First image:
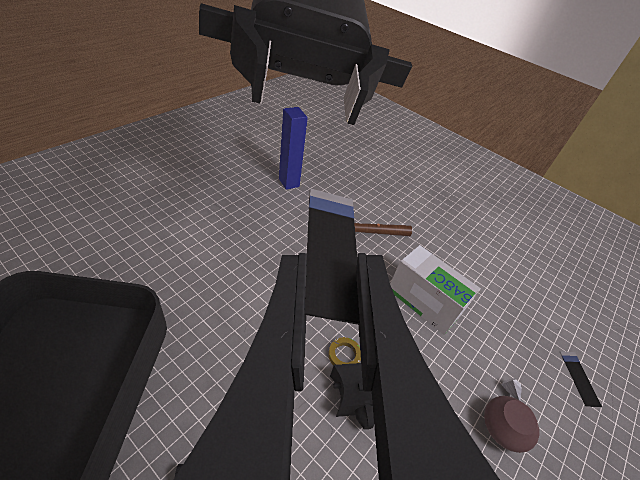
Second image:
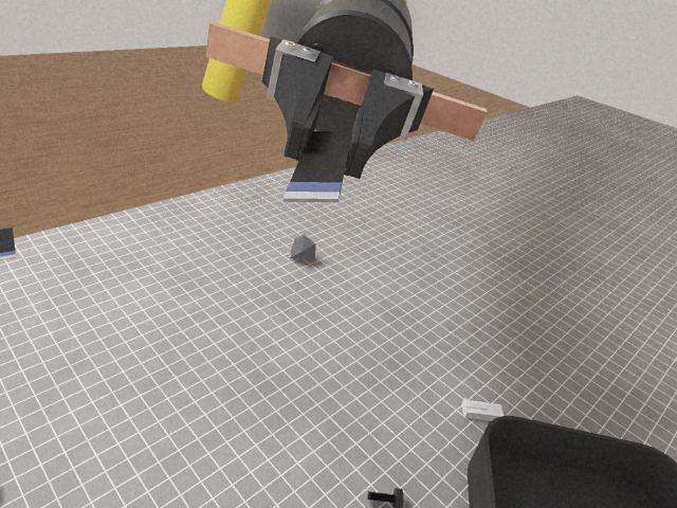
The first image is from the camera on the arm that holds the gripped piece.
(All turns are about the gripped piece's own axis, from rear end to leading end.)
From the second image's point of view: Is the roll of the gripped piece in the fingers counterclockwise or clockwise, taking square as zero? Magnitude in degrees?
Counterclockwise, 18 deg
